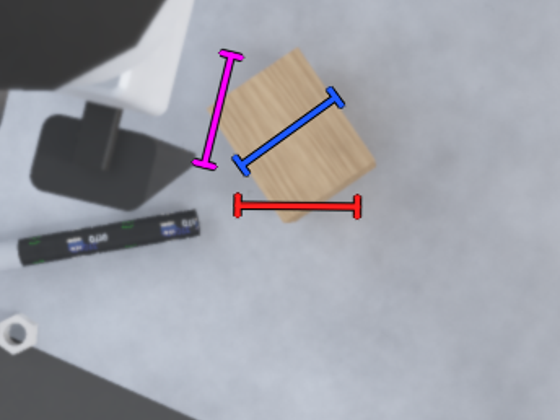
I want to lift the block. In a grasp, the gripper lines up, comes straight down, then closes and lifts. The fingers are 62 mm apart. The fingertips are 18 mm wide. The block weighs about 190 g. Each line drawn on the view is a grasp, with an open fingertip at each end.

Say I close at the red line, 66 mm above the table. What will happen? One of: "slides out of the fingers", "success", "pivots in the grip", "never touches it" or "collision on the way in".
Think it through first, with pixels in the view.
Open fingertips: (237, 205) and (357, 206)
Way in: clear.
The fingers overlap it by 16 mm from their tips.
They meet a corner or a slope.
That's too steep for friction to hold.
Answer: slides out of the fingers
